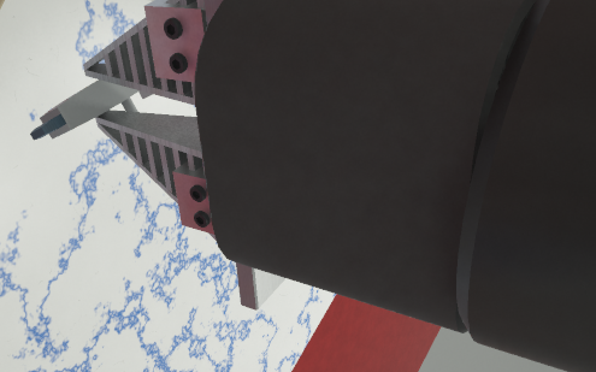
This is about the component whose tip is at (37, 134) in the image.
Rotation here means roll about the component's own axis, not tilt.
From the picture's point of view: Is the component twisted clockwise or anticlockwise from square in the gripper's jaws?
anticlockwise
